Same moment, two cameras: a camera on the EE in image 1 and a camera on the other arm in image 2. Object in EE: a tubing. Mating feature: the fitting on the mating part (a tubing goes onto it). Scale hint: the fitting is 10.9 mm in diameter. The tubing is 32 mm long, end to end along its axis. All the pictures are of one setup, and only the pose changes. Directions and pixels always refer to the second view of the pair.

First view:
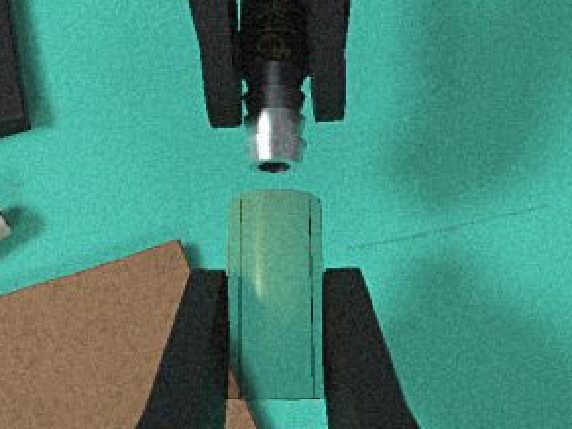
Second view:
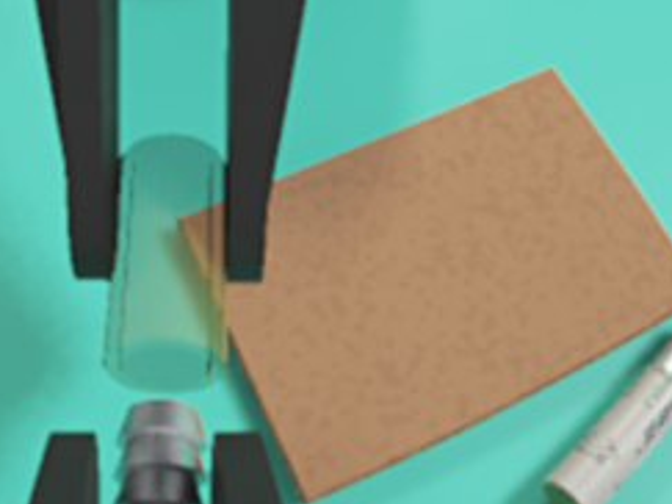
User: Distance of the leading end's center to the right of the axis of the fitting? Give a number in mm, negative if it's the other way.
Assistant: 0.0

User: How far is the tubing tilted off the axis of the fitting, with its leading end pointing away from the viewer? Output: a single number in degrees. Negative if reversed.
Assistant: 0.0

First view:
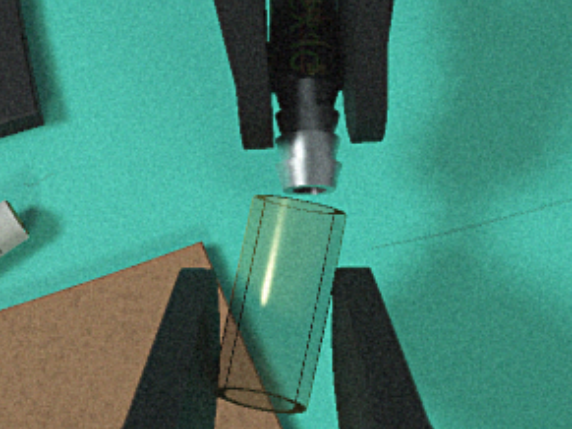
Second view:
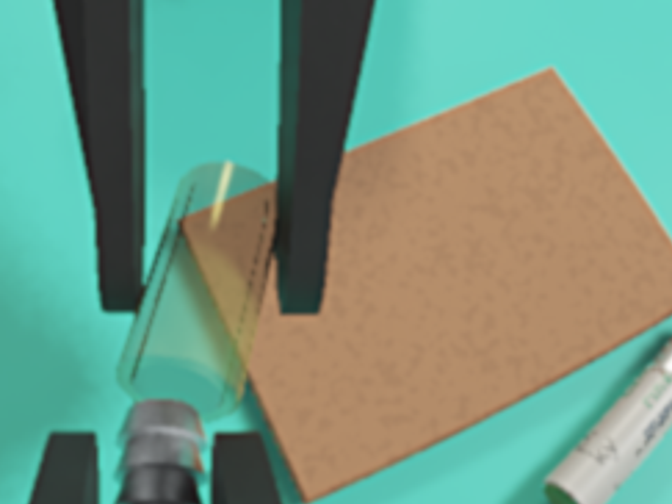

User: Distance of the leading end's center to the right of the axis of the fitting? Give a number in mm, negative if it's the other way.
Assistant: 1.5

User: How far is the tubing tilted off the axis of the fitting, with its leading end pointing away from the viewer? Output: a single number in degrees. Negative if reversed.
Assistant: -4.6

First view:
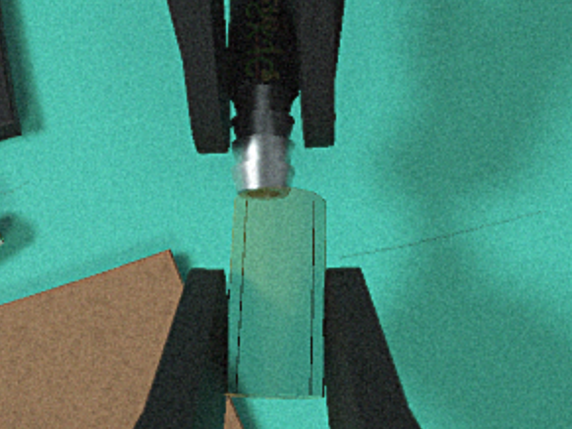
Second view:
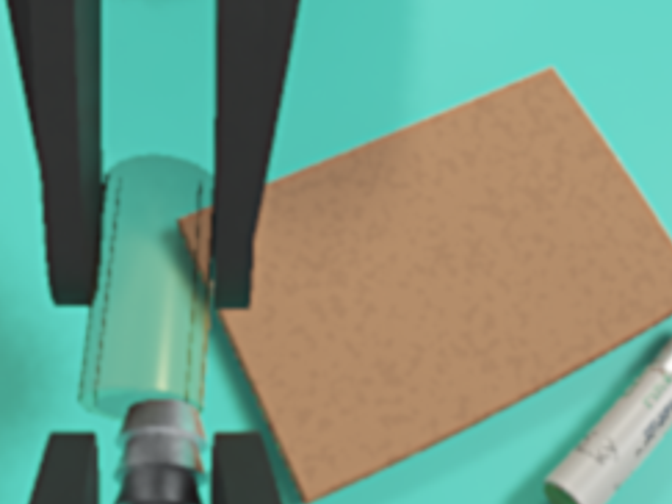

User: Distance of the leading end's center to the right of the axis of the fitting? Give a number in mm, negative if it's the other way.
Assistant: -2.8

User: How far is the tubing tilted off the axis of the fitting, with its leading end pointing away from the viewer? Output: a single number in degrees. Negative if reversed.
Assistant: 7.4

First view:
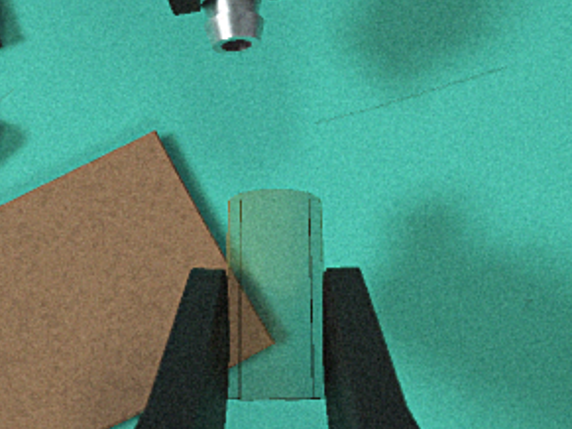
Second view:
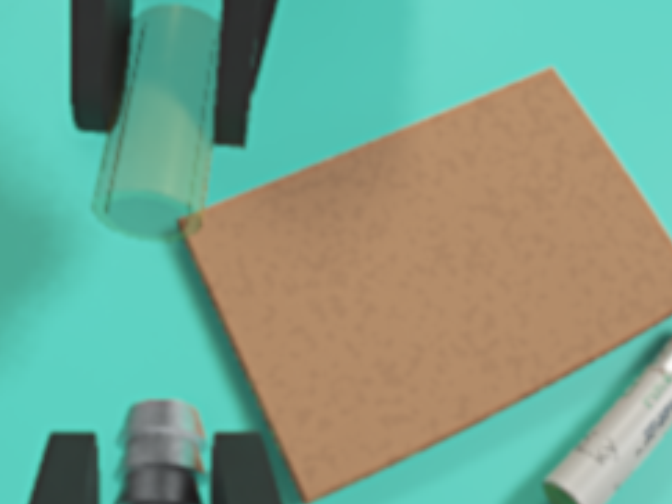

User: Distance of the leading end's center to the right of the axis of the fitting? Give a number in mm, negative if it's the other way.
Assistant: -3.3

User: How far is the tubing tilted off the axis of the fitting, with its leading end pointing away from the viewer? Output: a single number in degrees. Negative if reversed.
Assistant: 9.4

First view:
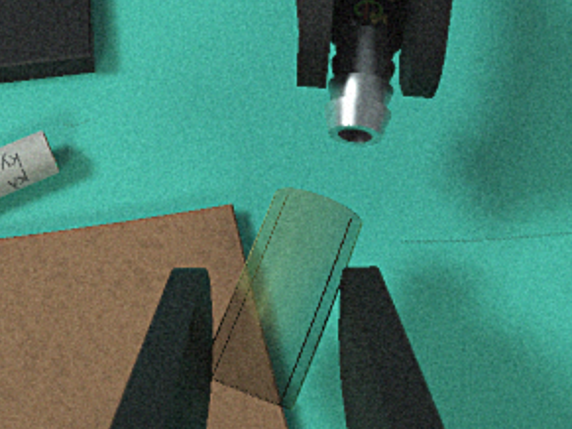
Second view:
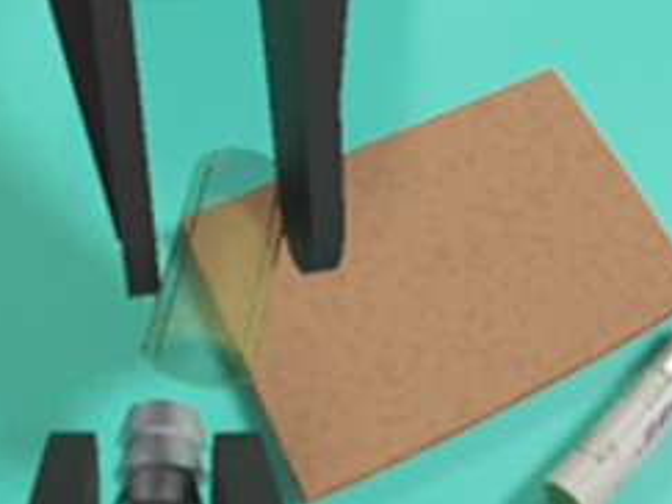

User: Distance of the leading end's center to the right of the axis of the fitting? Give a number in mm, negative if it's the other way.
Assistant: 4.0

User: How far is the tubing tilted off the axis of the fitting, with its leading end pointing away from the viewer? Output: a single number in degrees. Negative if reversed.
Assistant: 0.4

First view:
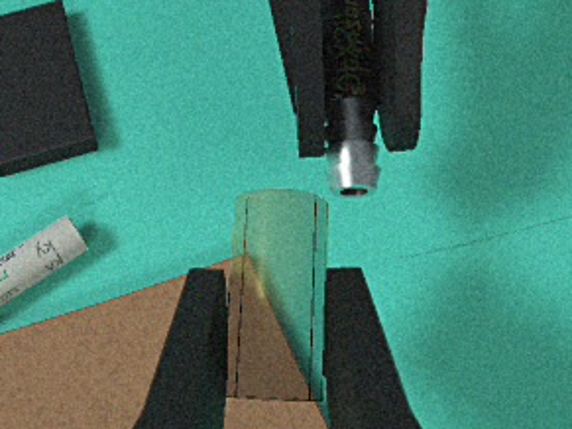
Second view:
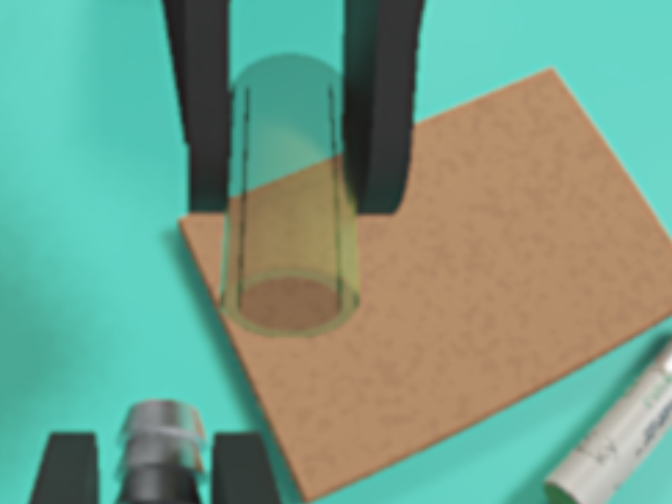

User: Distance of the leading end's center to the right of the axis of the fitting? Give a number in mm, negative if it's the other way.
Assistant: 14.4

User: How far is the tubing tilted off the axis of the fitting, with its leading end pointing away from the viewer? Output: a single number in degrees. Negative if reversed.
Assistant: -0.2
